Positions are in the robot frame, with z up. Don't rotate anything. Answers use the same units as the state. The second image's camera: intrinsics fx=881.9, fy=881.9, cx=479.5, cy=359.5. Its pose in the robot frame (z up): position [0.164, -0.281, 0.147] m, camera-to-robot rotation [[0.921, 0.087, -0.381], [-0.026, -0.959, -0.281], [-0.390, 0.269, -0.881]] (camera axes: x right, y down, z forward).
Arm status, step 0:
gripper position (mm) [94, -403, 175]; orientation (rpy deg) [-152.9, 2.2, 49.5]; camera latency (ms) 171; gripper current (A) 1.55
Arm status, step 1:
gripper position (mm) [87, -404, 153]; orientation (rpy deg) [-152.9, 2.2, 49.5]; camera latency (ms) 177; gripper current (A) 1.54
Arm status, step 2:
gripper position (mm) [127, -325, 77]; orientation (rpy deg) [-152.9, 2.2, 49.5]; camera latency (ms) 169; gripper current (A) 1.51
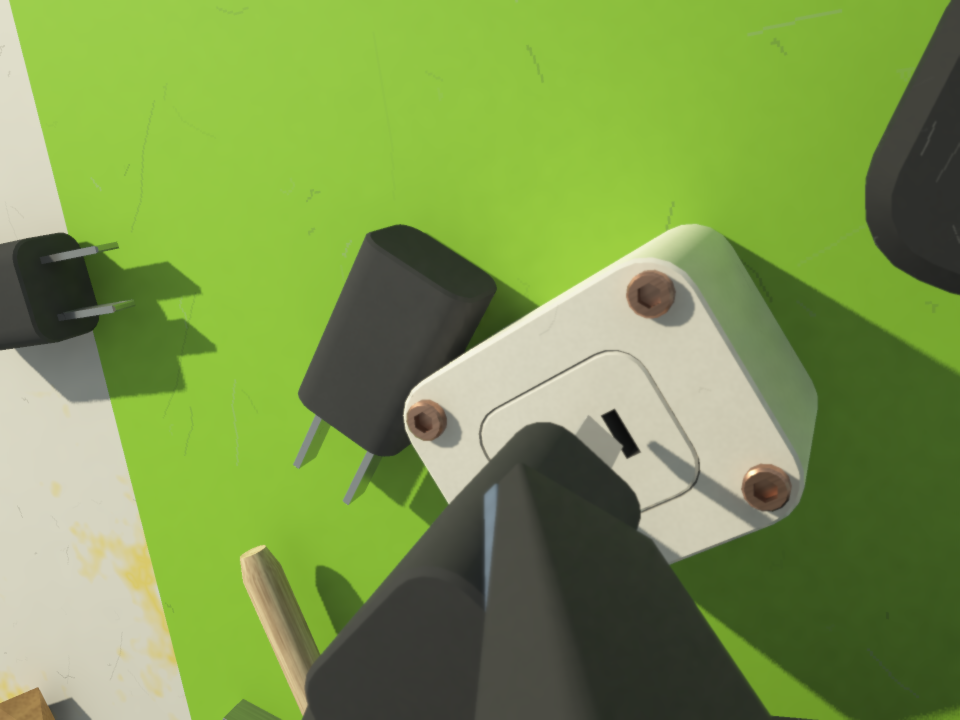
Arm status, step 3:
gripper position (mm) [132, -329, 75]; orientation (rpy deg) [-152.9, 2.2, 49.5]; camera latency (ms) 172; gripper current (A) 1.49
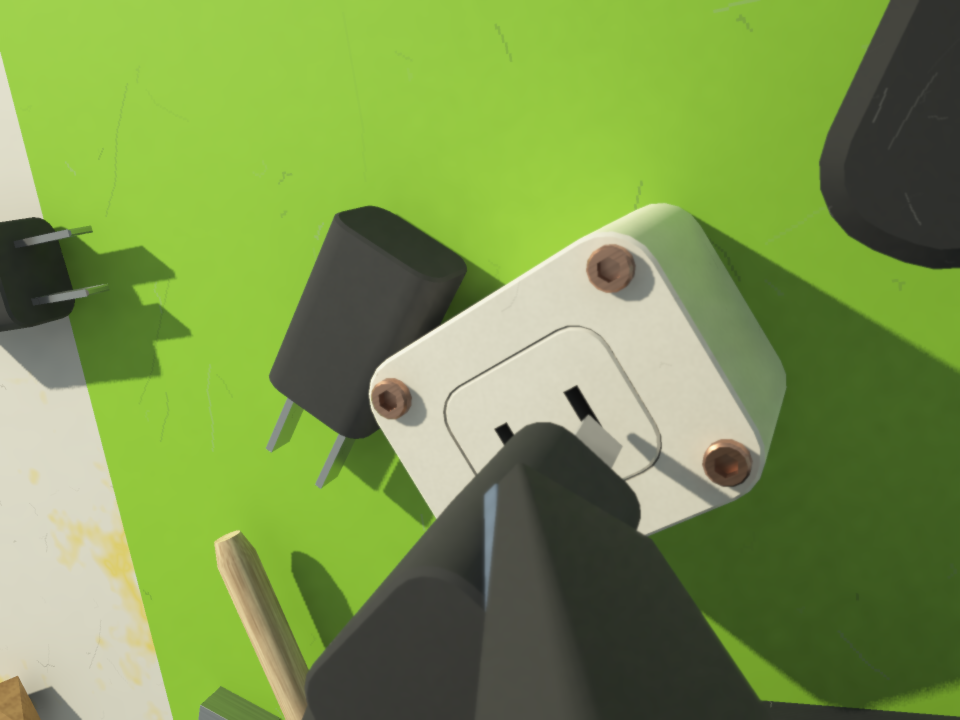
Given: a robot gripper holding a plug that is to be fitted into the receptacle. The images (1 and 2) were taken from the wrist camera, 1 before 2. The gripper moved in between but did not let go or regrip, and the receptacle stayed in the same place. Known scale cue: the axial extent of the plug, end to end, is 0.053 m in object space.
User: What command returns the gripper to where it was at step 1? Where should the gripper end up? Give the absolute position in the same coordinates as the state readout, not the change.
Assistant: [87, -404, 153]
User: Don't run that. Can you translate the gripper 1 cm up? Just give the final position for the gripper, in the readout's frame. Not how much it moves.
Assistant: [132, -329, 85]
